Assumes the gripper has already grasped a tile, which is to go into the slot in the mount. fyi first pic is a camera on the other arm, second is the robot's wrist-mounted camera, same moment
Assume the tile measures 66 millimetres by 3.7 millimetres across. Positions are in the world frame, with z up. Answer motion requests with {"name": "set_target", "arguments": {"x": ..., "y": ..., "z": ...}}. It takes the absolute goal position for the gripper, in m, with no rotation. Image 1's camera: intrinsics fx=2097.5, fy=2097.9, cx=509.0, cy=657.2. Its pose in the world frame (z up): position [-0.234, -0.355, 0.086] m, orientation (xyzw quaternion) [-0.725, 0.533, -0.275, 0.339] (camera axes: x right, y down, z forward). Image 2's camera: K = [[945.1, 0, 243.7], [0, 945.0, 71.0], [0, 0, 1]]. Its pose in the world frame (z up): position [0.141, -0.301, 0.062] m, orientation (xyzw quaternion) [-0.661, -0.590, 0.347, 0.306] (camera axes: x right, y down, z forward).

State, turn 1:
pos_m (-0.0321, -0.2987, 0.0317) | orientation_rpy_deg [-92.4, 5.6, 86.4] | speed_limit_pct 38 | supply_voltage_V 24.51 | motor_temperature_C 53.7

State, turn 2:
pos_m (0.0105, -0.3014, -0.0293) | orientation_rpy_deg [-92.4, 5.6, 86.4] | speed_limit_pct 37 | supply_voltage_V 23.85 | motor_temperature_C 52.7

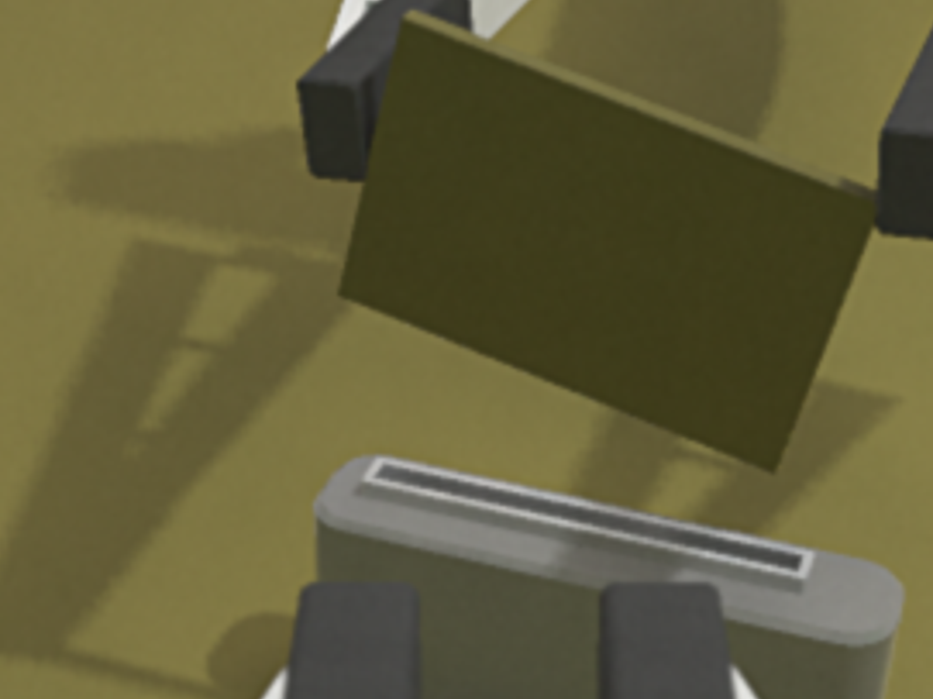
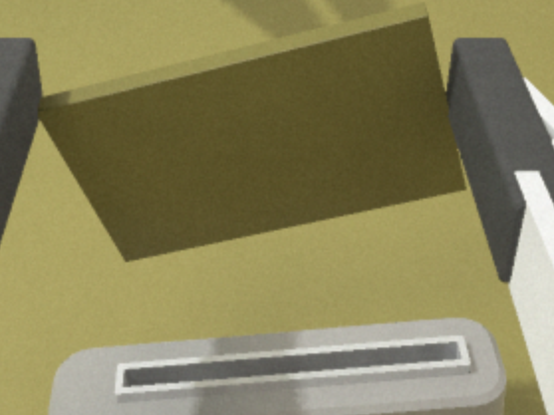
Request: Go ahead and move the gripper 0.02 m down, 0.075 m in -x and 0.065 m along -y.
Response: {"name": "set_target", "arguments": {"x": -0.0645, "y": -0.3664, "z": -0.0493}}
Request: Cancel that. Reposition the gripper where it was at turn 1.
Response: {"name": "set_target", "arguments": {"x": -0.0321, "y": -0.2987, "z": 0.0317}}
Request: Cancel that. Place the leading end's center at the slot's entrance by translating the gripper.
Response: {"name": "set_target", "arguments": {"x": 0.0207, "y": -0.3045, "z": -0.0581}}
